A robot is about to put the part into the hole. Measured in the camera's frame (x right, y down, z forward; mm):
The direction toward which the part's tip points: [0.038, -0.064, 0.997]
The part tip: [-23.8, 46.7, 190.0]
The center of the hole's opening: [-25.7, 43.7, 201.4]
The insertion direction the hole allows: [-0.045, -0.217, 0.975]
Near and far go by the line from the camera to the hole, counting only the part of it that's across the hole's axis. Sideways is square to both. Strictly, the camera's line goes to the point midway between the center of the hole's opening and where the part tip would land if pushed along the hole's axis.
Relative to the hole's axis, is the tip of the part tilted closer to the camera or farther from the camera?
farther

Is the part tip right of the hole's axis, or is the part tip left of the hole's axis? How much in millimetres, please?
right, 1.5 mm

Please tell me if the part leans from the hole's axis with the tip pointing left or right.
right

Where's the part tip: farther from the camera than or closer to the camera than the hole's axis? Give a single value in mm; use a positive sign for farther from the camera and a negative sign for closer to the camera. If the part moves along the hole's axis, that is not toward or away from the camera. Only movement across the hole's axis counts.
0.1
